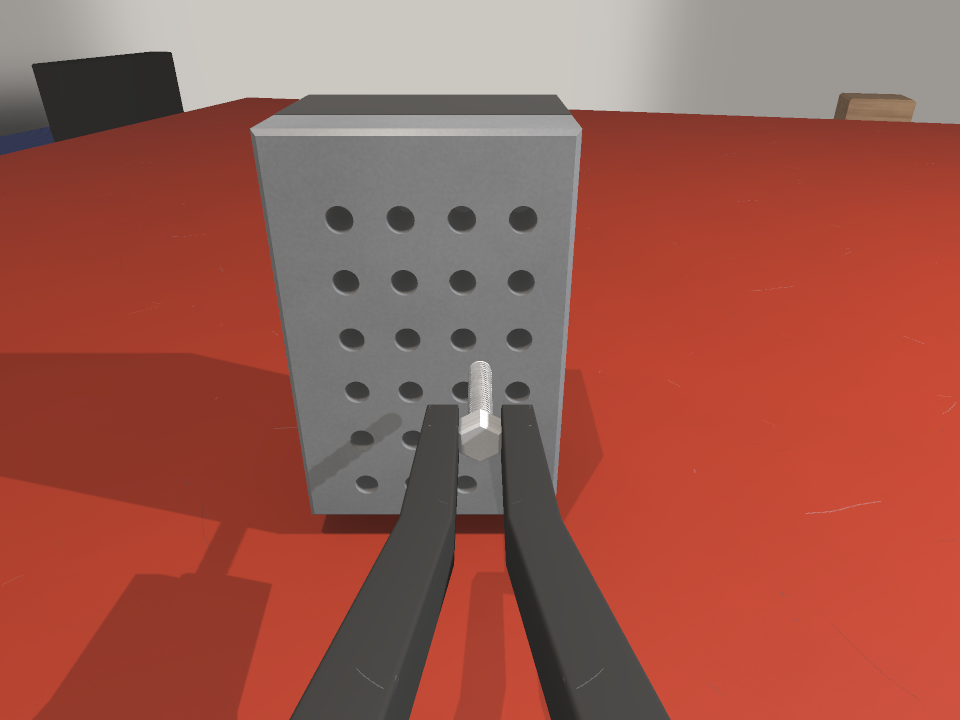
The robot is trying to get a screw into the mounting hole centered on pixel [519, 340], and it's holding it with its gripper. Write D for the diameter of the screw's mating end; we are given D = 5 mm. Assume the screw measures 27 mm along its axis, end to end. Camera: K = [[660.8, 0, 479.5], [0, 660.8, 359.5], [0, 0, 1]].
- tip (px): (480, 370)
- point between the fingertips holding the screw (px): (480, 427)
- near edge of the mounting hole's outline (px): (518, 328)
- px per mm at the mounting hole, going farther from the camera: 4.0
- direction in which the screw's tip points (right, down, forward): [0.00, -0.48, 0.88]

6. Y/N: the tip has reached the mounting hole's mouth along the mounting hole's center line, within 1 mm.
no
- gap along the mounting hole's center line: 5.9 mm
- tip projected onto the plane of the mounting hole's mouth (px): (480, 357)

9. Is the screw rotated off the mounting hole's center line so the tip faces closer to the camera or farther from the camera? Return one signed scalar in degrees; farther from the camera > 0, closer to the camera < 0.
0

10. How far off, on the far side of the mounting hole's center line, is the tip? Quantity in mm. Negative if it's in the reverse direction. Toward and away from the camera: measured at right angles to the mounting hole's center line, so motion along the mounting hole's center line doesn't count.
3.8

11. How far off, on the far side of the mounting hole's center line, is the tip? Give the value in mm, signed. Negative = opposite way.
3.8
